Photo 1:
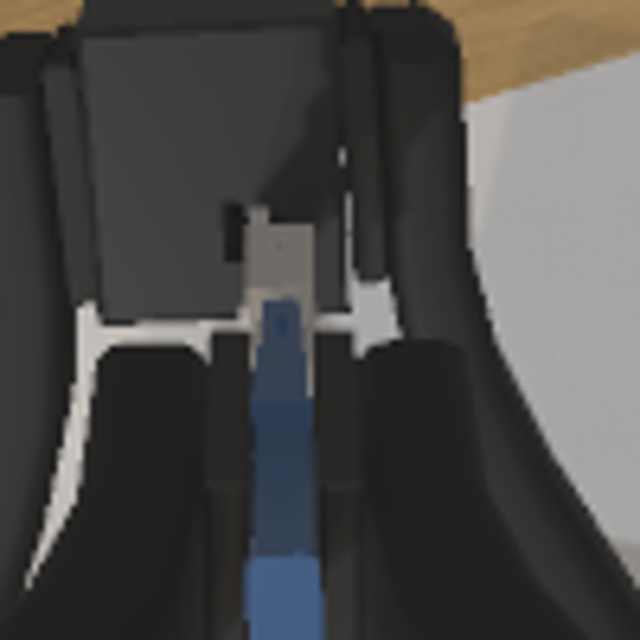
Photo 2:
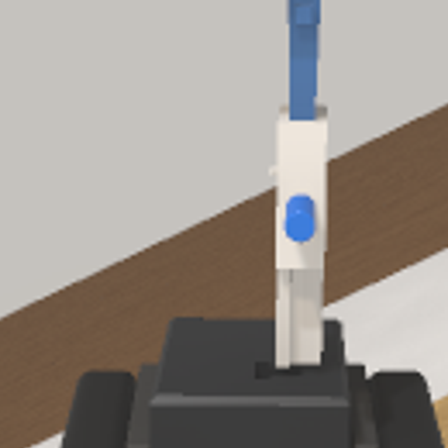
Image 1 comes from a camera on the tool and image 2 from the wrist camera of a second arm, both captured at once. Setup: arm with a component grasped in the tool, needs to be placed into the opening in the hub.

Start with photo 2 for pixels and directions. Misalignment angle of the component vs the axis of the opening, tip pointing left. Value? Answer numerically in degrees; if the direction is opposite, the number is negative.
0
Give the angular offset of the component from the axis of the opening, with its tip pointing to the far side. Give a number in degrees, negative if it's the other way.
0
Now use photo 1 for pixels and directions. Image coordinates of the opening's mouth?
(253, 230)
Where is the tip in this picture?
(281, 235)
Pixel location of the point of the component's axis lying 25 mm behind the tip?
(282, 348)
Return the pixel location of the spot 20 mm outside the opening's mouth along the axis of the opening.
(251, 317)
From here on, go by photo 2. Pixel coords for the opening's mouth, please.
(278, 370)
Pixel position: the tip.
(298, 359)
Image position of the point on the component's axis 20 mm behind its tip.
(302, 156)
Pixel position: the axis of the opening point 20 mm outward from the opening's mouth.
(280, 168)
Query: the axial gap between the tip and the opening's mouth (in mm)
1.2 mm
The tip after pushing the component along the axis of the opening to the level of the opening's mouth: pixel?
(298, 371)
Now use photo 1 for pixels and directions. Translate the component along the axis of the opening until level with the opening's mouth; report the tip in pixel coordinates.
(281, 230)
